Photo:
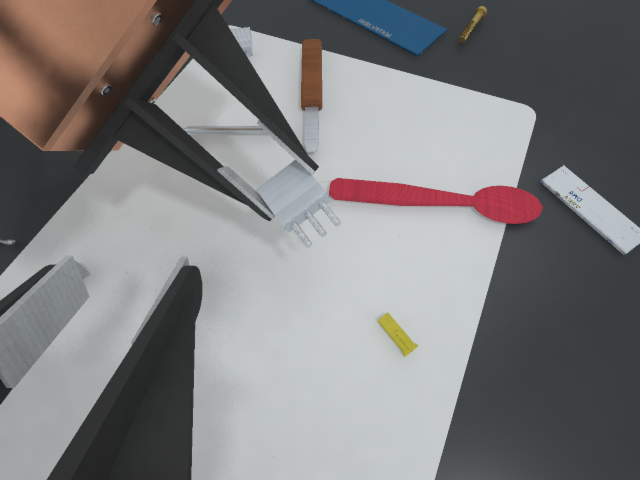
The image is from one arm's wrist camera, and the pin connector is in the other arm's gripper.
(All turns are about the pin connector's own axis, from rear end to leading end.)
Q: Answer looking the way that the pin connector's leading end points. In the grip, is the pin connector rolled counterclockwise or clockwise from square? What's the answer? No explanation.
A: counterclockwise
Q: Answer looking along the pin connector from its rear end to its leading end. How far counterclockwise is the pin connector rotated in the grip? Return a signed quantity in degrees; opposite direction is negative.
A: 14
